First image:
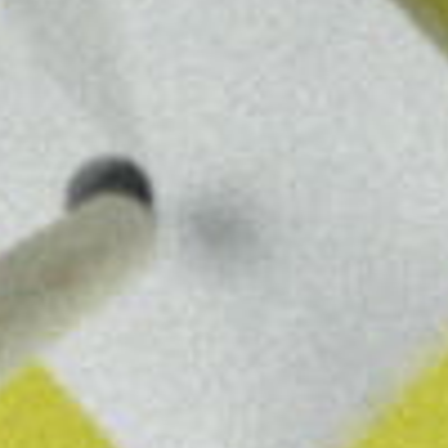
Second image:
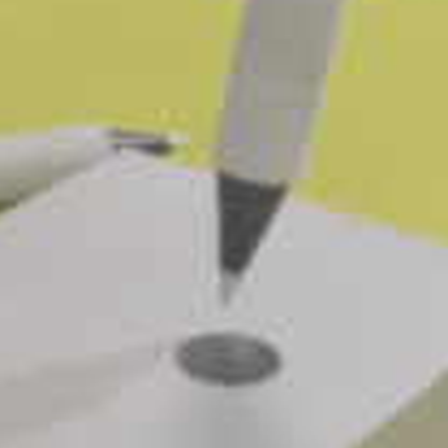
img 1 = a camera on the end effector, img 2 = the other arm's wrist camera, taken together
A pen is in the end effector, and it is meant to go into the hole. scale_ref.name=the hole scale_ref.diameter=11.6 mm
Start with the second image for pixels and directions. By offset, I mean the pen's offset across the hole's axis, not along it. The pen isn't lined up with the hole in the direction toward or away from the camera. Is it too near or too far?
Too far

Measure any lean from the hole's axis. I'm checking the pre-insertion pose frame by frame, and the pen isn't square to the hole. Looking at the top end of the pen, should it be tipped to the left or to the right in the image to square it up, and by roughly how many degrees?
To the left, about 10°

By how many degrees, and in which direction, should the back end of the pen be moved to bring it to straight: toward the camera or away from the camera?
6°, toward the camera

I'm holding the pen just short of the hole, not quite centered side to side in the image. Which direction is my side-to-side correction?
Rightward.

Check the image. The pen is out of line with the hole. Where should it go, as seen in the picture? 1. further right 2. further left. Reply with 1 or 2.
1
